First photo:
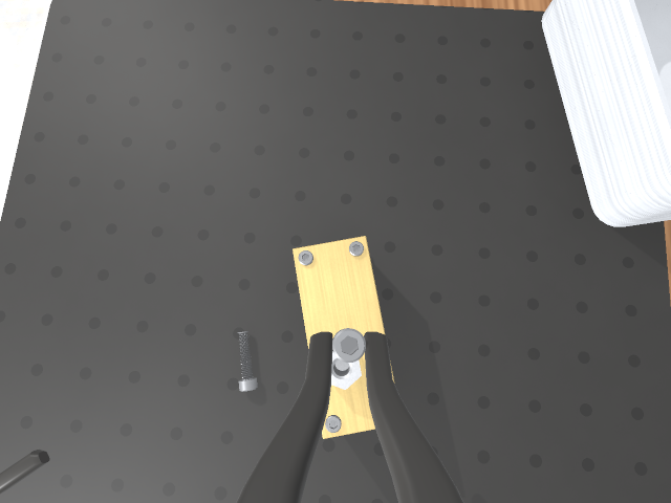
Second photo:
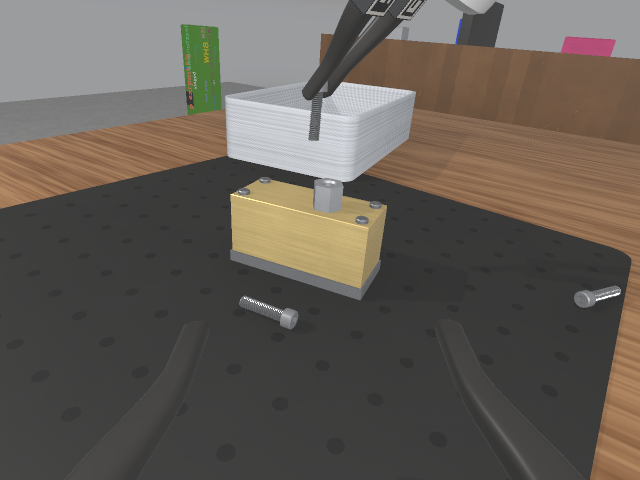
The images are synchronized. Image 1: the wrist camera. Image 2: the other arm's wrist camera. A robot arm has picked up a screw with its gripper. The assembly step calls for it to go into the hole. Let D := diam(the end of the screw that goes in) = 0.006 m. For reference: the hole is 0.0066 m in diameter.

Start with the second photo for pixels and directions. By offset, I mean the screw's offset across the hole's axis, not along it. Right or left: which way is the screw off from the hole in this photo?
It's off to the left.

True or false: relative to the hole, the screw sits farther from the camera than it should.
True

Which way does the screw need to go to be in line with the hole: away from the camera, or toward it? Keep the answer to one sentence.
It needs to go toward the camera.

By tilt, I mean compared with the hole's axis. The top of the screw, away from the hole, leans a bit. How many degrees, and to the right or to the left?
2° to the right

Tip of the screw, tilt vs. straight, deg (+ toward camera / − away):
5°

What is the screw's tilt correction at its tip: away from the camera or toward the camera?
The tip needs 5° away from the camera.

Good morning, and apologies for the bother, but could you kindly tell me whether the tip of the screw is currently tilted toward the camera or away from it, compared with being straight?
Toward
